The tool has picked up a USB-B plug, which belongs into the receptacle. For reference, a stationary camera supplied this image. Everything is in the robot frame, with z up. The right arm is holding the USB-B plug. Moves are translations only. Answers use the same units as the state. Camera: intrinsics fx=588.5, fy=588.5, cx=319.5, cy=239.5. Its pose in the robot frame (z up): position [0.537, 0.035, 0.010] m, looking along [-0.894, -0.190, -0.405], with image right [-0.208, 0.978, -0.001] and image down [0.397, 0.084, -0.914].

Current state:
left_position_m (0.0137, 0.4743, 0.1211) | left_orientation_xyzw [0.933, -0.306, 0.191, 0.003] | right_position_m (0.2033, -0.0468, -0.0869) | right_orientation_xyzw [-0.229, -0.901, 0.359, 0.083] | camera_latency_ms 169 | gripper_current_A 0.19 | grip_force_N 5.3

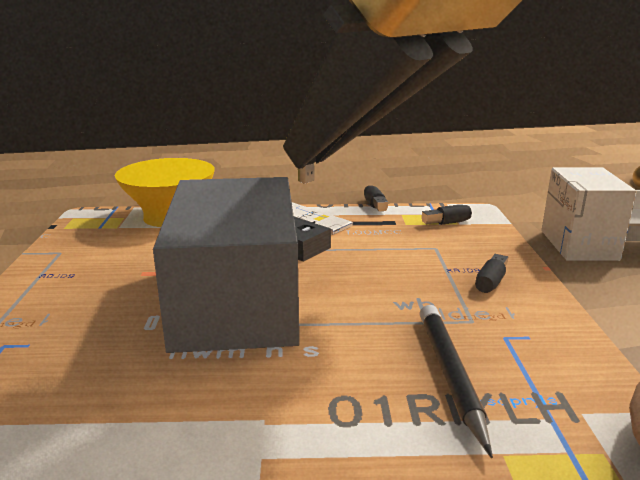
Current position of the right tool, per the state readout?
(0.2033, -0.0468, -0.0869)

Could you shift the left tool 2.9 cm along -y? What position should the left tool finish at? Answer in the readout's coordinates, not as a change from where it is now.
(0.0137, 0.4453, 0.1211)
